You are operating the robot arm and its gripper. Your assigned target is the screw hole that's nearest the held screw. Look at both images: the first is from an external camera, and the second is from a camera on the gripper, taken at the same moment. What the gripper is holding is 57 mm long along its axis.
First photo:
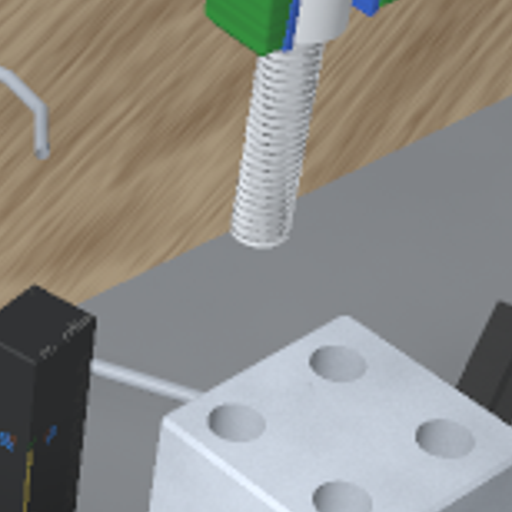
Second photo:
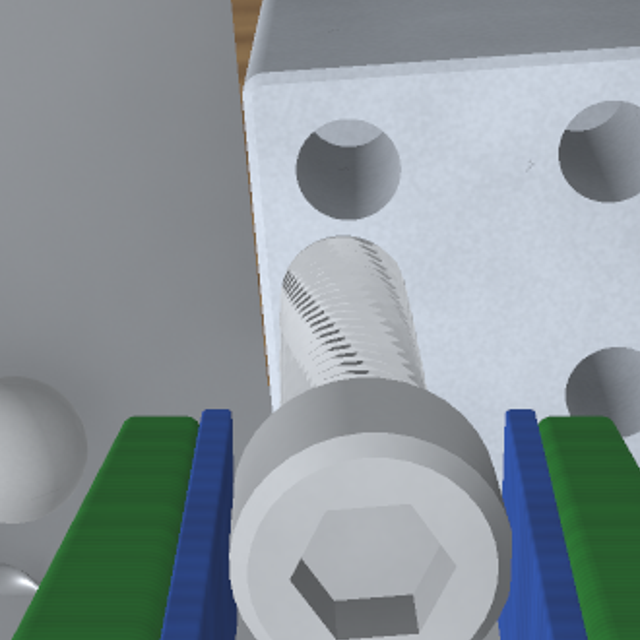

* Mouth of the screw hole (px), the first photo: (236, 422)
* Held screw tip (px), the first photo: (259, 232)
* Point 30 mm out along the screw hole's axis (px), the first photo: (256, 312)
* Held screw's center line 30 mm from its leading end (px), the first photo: (282, 97)
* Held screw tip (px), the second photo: (342, 293)
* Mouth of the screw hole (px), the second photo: (348, 170)
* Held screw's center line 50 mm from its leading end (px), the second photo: (367, 523)
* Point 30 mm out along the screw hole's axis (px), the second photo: (348, 252)
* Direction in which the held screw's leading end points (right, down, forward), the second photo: [-0.04, -0.35, 0.94]
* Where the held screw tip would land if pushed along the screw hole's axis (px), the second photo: (343, 150)
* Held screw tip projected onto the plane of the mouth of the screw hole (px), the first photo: (227, 417)

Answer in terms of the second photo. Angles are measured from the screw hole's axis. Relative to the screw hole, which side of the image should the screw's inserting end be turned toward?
Right

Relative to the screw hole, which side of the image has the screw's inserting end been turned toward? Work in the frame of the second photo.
Left

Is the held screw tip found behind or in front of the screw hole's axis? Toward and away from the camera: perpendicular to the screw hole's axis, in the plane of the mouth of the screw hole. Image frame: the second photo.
In front

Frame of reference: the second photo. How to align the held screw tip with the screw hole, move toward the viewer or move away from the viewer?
Away

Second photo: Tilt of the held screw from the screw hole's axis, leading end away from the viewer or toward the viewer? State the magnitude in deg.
Away, 2°

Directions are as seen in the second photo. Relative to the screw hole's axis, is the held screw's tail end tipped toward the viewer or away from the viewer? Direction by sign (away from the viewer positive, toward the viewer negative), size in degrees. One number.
-2
